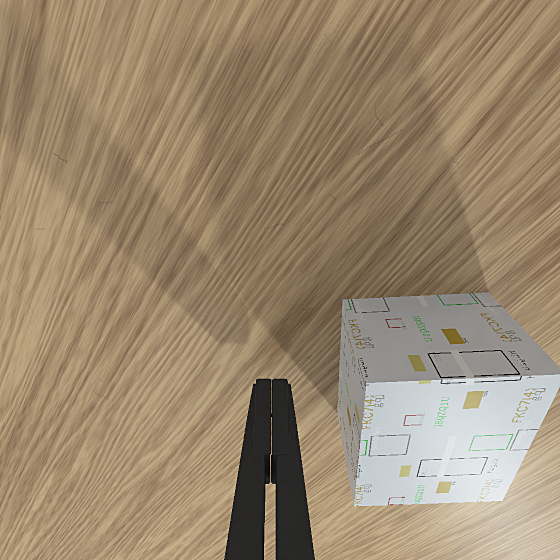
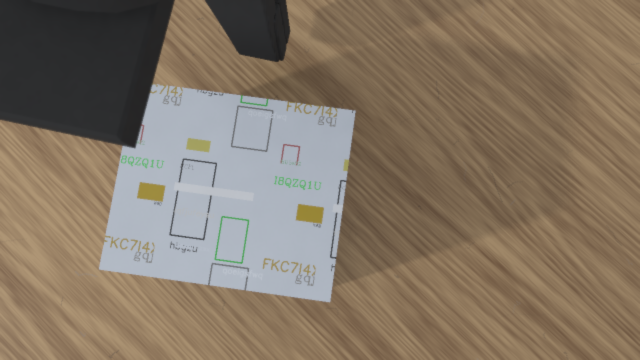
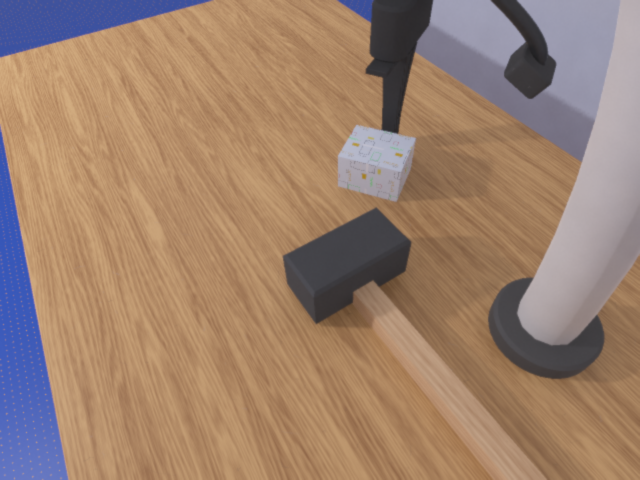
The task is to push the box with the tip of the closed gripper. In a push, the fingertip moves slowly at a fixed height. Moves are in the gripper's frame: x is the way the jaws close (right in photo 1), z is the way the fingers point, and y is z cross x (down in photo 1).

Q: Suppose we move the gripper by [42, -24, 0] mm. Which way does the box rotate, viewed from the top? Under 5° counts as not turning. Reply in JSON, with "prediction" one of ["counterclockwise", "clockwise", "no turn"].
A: {"prediction": "clockwise"}

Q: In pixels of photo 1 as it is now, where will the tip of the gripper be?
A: [375, 353]
